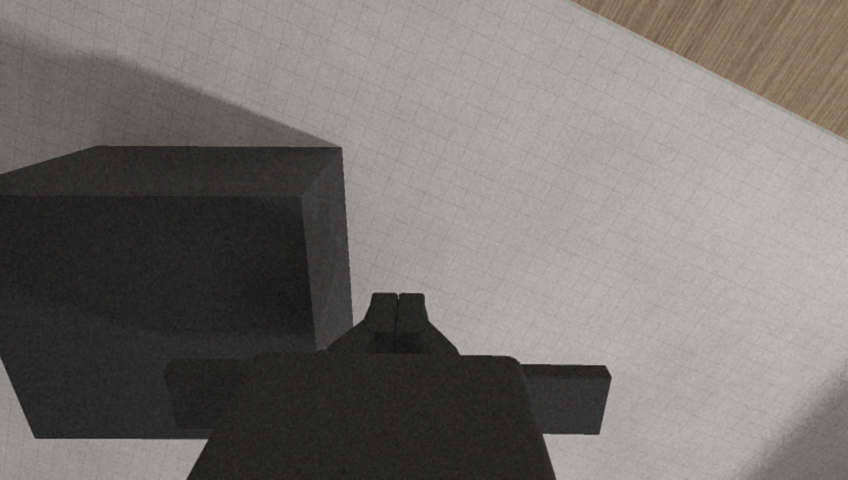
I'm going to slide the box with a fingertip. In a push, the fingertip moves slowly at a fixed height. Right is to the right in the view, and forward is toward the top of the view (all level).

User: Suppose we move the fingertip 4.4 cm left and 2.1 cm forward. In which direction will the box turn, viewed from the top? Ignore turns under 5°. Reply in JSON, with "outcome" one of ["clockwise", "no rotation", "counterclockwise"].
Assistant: {"outcome": "counterclockwise"}

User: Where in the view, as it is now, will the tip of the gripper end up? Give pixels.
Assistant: (276, 256)

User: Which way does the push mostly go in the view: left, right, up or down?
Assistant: left

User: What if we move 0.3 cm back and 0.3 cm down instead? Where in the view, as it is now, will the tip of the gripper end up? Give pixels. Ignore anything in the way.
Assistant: (398, 308)

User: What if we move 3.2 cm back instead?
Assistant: (400, 375)

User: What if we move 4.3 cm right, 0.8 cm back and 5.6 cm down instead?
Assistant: (491, 261)

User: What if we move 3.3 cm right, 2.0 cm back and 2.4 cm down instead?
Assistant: (475, 317)

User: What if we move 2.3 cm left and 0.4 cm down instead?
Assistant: (340, 301)

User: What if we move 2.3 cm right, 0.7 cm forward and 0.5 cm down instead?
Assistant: (458, 284)

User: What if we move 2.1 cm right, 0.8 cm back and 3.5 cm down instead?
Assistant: (448, 281)

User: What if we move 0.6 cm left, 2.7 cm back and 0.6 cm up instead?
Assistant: (382, 372)
